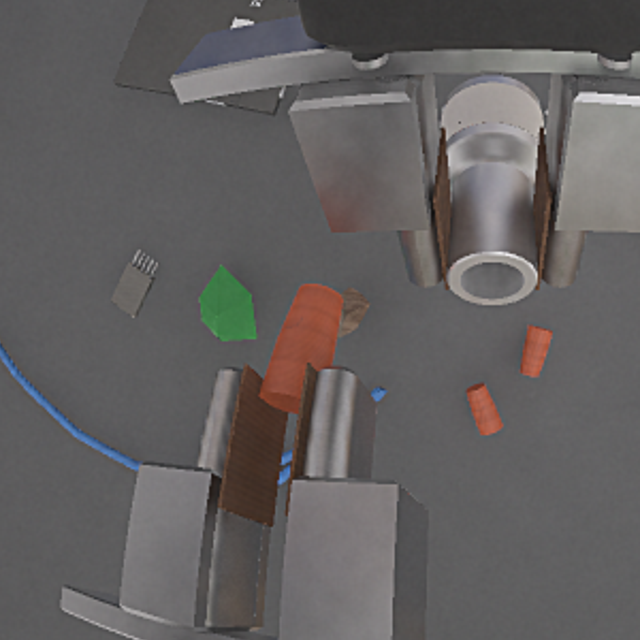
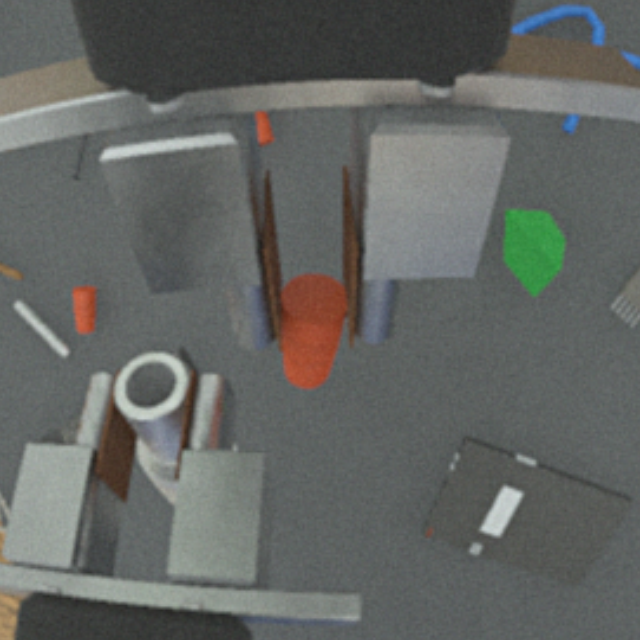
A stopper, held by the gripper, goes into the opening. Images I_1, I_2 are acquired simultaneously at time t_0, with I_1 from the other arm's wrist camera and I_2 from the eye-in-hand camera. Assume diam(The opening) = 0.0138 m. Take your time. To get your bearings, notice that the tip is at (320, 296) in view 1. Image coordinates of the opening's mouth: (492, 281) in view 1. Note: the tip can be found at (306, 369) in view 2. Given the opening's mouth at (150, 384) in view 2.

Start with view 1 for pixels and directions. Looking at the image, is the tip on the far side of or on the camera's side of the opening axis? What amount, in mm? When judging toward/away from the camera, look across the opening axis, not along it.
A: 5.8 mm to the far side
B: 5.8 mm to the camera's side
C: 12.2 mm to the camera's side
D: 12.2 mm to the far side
D
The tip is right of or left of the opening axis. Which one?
Left
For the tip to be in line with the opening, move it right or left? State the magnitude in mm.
37.2 mm right
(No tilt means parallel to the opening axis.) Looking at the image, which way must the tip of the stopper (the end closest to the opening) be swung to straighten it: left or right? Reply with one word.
left
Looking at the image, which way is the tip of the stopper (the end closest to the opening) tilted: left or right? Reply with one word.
right
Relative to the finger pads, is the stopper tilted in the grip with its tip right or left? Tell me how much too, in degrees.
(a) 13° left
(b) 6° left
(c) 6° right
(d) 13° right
c
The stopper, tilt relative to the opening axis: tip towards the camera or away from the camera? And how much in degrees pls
3° towards
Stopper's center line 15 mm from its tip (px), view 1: (303, 356)
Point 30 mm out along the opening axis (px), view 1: (492, 415)
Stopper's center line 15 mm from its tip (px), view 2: (311, 331)
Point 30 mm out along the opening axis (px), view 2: (111, 310)
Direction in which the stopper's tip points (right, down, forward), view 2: [-0.07, 0.53, 0.85]
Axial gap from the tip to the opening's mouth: 0.8 mm
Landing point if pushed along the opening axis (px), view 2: (307, 371)
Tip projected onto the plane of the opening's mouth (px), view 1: (321, 293)
